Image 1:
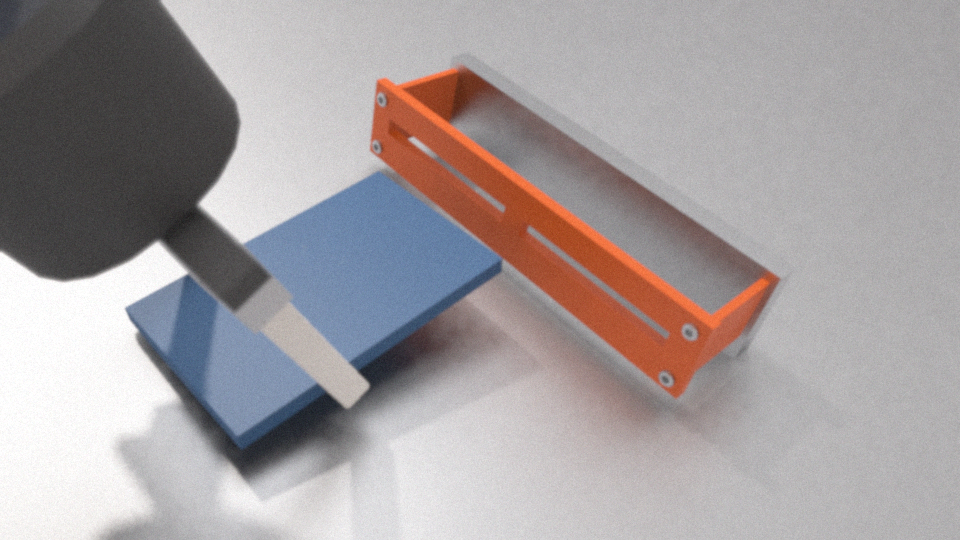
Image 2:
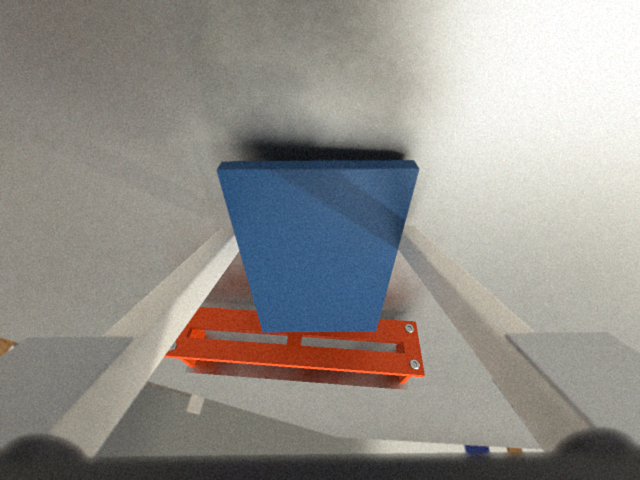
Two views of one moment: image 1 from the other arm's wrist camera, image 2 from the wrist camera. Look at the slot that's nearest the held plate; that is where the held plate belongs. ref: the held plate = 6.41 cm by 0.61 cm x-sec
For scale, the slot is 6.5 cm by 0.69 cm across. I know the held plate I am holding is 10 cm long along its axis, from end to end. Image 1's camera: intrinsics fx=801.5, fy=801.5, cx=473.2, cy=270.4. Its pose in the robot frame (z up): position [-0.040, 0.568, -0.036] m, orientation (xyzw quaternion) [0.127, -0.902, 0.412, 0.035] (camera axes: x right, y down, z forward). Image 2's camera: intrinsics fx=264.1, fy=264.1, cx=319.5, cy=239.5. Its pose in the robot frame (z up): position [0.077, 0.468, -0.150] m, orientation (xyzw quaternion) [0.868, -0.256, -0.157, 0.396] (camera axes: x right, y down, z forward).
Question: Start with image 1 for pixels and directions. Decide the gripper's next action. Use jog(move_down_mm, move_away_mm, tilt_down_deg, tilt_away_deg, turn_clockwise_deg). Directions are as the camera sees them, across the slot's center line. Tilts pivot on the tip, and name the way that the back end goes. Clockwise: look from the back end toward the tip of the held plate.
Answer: jog(-15.9, 13.5, -6, -6, 5)
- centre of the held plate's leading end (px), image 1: (437, 218)
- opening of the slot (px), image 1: (443, 168)
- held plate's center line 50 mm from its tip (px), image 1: (320, 289)
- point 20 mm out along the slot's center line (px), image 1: (402, 184)
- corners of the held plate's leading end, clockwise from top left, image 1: (378, 170), (502, 258), (502, 271), (380, 183)
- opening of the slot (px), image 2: (352, 343)
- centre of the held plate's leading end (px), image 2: (319, 327)
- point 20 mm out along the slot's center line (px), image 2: (355, 331)
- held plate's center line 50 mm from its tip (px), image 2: (318, 268)
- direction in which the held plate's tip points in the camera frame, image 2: [0.00, 0.75, 0.67]
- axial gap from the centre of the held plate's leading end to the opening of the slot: 21.2 mm
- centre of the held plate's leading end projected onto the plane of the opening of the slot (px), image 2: (319, 339)
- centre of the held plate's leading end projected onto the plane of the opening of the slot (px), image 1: (480, 199)
